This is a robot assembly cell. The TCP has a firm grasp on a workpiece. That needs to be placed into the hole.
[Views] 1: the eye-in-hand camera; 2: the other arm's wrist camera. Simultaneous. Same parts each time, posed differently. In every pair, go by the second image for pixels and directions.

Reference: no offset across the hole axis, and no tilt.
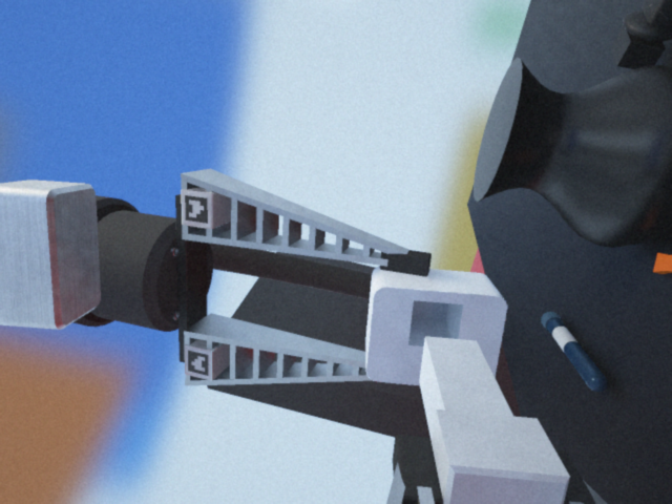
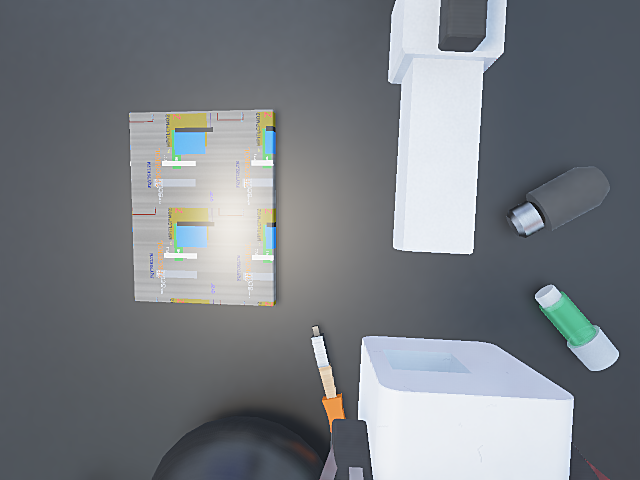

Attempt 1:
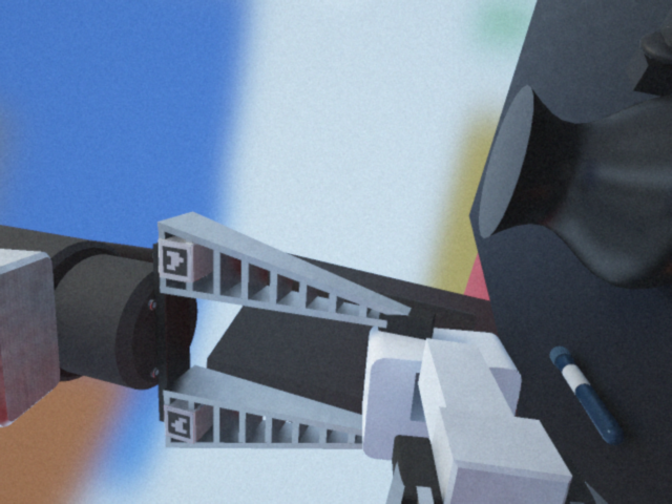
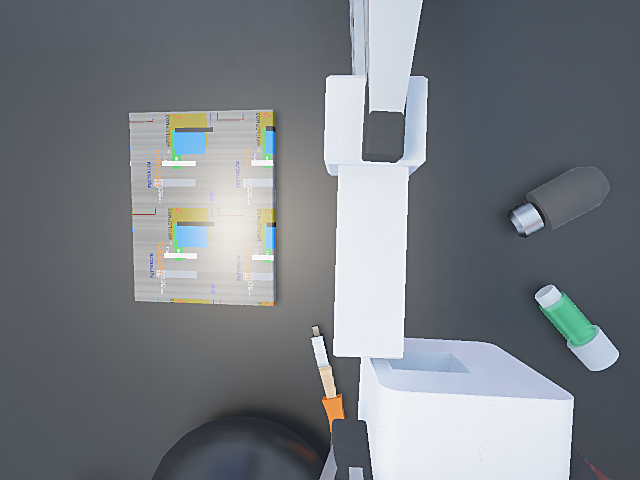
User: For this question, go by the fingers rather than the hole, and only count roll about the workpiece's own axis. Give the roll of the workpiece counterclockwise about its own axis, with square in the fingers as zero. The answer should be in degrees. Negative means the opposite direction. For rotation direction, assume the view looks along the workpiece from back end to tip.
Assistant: -3

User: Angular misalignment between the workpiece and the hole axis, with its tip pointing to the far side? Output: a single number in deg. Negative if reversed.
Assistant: 0
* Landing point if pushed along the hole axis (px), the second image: (366, 357)
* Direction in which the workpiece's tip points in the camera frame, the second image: [-0.03, 1.00, 0.01]

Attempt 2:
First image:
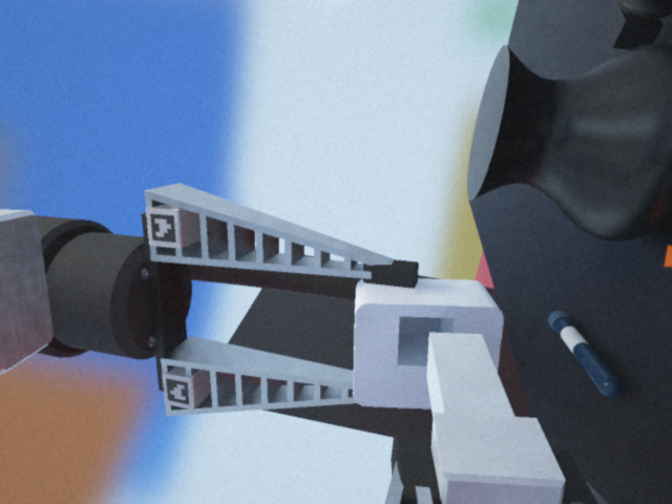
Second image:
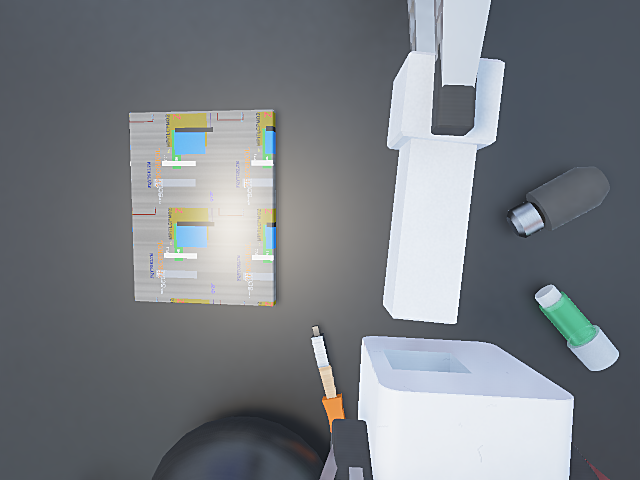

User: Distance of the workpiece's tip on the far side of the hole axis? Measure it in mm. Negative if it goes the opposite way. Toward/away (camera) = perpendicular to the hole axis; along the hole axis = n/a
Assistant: 8.1

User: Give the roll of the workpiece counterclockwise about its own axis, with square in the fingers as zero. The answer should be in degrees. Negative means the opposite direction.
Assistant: 4

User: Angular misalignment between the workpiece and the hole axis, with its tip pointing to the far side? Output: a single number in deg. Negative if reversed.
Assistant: 1
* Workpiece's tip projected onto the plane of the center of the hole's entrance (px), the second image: (414, 352)
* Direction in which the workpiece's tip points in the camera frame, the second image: [-0.10, 0.99, 0.05]

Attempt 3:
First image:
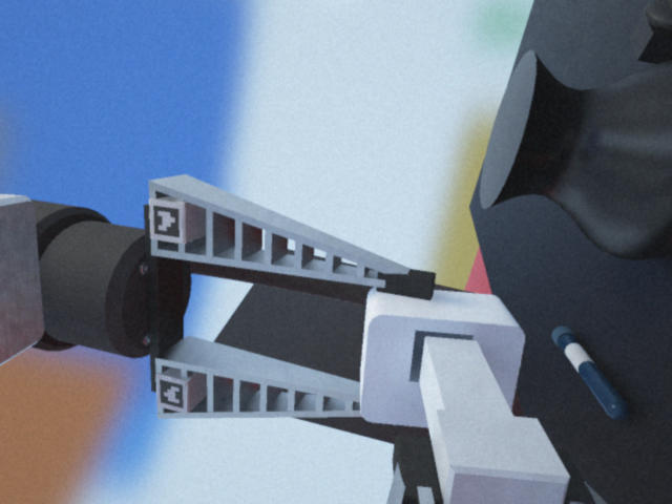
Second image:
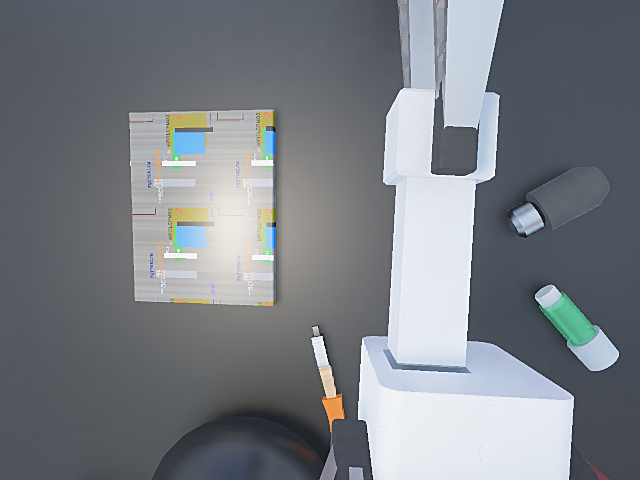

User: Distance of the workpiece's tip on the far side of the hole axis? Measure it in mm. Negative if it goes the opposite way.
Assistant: 2.3

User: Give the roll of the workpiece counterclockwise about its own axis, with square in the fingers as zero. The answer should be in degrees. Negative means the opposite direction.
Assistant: 0

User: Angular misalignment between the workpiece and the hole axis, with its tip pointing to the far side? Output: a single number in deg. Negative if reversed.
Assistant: 0
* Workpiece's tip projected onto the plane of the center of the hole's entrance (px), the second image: (423, 358)
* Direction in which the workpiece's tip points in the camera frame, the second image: [-0.05, 1.00, 0.01]

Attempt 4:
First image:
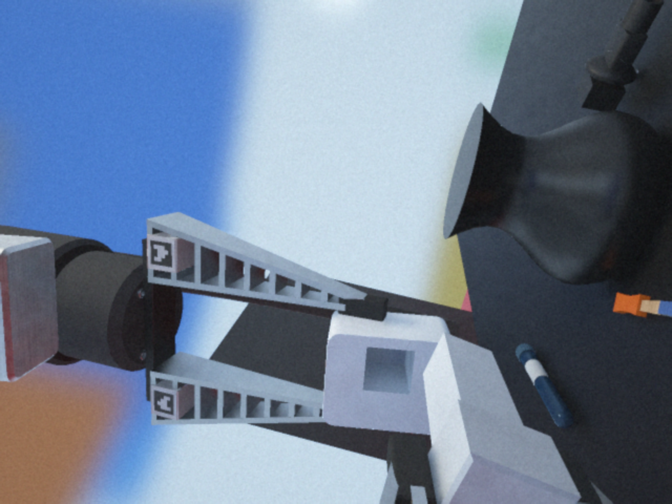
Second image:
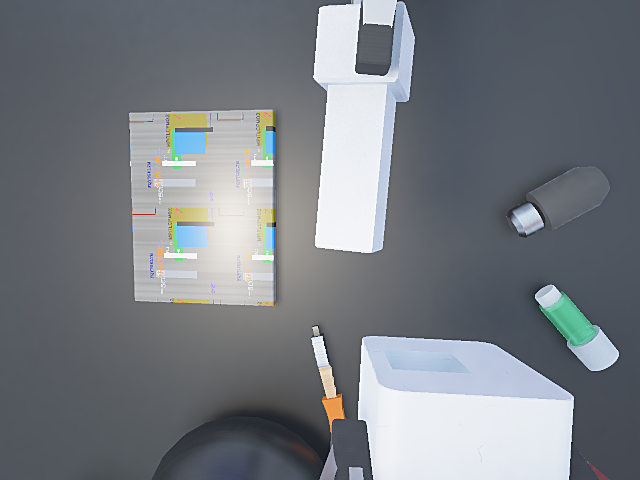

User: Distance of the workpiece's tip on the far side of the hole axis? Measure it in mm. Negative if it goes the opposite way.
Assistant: 17.5

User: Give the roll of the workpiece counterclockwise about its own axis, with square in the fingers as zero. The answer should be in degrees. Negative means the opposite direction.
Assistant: -17

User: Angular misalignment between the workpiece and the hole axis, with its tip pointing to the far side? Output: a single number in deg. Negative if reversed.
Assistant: 3
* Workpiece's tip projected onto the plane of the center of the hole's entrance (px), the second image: (345, 339)
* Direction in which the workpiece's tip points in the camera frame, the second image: [-0.08, 0.99, 0.06]

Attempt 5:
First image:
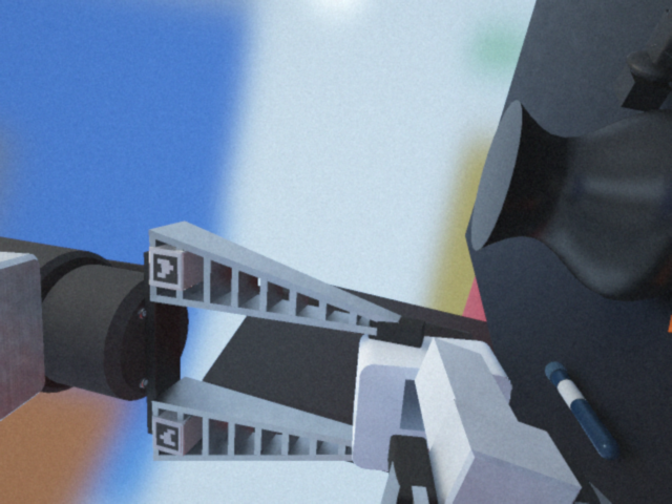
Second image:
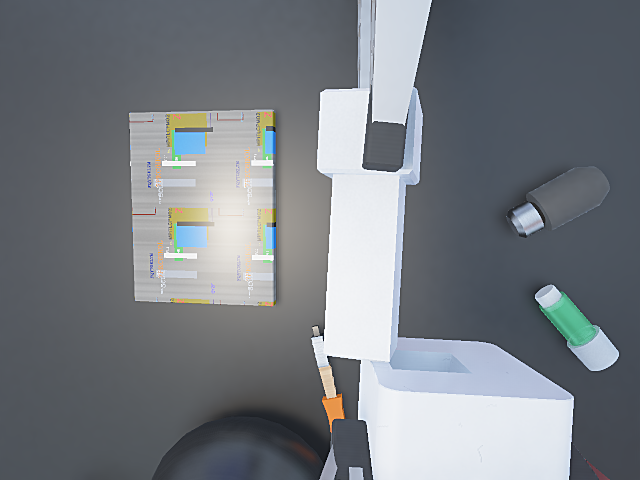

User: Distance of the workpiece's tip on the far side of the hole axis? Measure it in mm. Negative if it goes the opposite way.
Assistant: 1.3

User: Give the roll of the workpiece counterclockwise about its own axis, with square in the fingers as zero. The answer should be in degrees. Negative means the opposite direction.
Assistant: -15

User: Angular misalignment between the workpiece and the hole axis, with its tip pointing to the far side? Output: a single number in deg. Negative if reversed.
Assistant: 0
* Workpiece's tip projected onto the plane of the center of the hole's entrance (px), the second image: (361, 353)
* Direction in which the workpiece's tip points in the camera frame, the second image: [-0.05, 1.00, 0.01]
